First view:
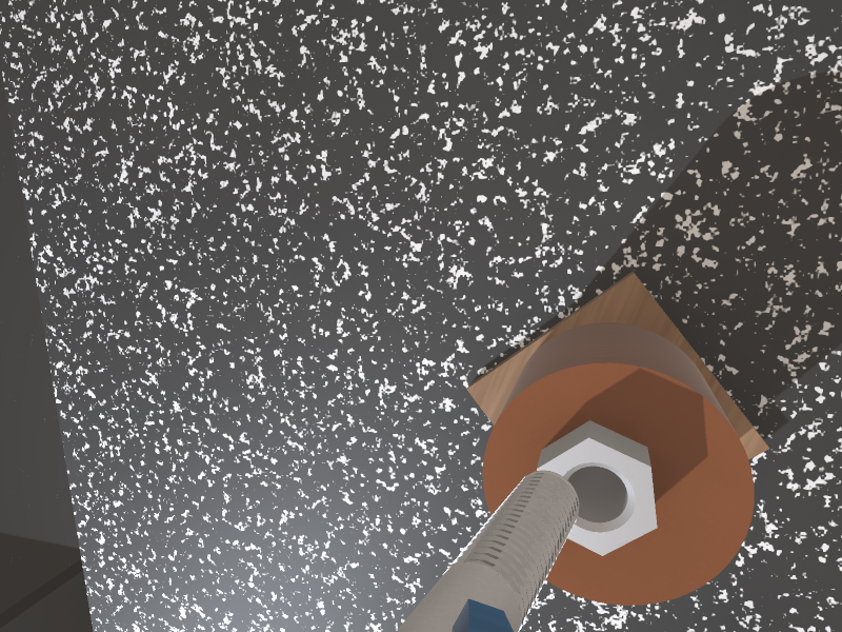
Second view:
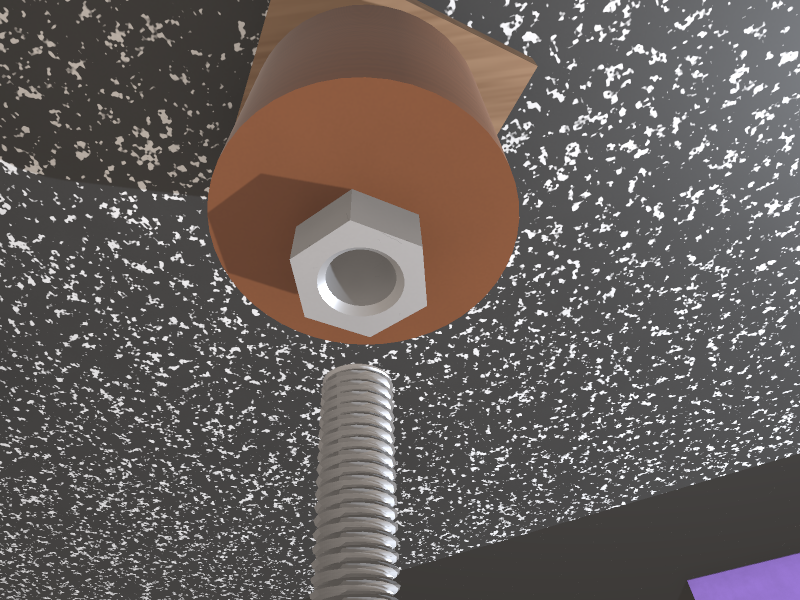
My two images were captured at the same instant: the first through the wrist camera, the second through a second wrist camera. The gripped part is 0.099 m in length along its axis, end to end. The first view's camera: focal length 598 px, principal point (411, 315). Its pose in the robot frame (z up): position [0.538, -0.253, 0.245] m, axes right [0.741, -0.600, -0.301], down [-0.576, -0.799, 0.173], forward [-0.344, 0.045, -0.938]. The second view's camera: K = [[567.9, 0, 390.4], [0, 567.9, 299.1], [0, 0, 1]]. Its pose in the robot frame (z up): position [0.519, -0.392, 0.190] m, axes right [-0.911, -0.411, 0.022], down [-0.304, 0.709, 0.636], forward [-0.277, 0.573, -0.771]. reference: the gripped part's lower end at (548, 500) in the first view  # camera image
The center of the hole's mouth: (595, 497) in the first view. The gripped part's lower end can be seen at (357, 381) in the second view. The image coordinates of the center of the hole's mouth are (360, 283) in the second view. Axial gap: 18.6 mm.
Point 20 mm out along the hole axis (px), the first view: (594, 535)
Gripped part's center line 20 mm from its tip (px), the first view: (526, 533)
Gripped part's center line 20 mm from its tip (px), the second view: (356, 466)
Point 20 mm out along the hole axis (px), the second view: (359, 343)
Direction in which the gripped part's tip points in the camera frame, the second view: [-0.03, -0.76, 0.65]
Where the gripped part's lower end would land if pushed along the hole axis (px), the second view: (359, 325)
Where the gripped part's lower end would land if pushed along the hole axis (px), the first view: (554, 469)

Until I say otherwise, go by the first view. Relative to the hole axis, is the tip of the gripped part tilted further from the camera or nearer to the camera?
Further

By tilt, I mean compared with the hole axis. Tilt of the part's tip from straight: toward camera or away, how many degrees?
Away, 4°

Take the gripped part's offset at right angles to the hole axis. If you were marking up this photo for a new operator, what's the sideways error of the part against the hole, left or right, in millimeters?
Left, 11.8 mm

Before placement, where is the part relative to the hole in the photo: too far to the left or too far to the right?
It's too far to the left.

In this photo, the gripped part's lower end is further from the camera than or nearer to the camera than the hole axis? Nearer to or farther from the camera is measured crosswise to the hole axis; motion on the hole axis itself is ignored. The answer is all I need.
Nearer

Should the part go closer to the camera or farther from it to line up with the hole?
Farther

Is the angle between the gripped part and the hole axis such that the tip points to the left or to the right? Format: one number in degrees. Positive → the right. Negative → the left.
9

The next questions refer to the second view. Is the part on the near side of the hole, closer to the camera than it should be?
No
